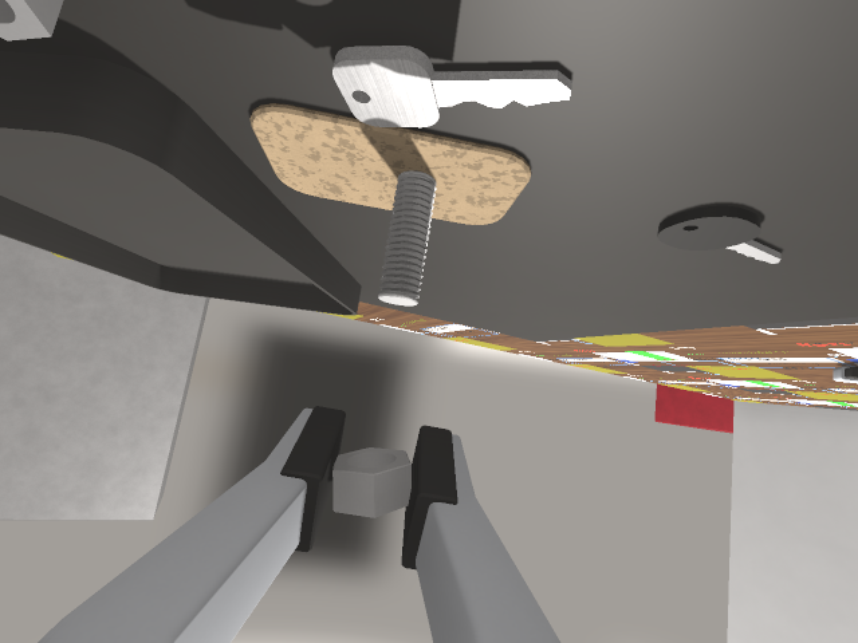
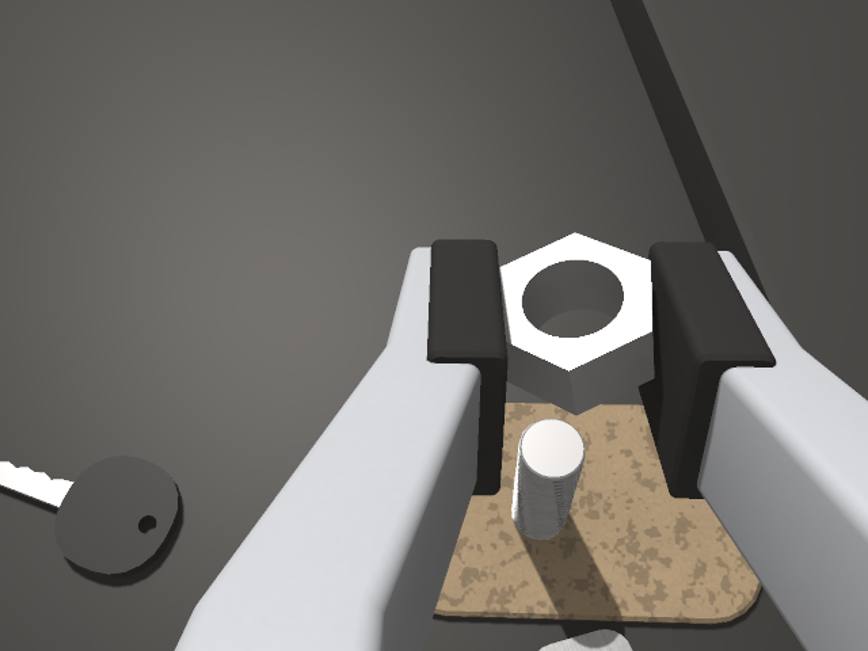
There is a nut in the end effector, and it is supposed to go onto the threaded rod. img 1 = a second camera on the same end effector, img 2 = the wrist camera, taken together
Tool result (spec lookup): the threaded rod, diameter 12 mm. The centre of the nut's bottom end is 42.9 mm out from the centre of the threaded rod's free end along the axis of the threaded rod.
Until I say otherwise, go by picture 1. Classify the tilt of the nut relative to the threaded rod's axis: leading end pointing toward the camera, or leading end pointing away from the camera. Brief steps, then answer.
Leading end at (371, 459)
10 mm back along its center line: (372, 497)
If it were straight, that would be at (365, 499)
The difference has a component of 1.5 px away from the camera
At about 1.04 px/mm, that's 1.5 / 1.04 = 1.4 mm
Its tail end leans asin(1.4 / 10) = 8° that way, so its leading end points toward the camera
So: toward
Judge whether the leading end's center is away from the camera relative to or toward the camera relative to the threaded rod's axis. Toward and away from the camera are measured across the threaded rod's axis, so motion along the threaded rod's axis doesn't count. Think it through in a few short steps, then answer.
Picture 1: leading end at (371, 459), threaded rod at (397, 301)
Picture 2: leading end at (579, 346), threaded rod at (552, 447)
Let g be the gap along the axis, d the offset away from picture 1's camera, and s the offset to the right in picture 1
s ≈ -0.1 mm
In picture 1 it looks 41.5 mm out along the axis: 0.98 g + 0.2 d = 41.5
In picture 2 it looks 13.9 mm out along the axis: 0.38 g + 0.9 d - 0.2 s = 13.9
Solving: g = 42.9 mm, d = -2.7 mm
So: toward
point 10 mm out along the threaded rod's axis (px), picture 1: (392, 336)
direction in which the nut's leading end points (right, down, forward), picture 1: [-0.02, -1.00, 0.00]
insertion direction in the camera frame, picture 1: [0.15, -0.98, 0.16]
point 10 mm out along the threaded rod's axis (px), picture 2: (557, 424)
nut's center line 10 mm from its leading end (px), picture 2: (572, 298)
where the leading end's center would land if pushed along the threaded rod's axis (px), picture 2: (553, 463)
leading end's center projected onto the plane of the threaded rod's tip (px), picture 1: (397, 299)
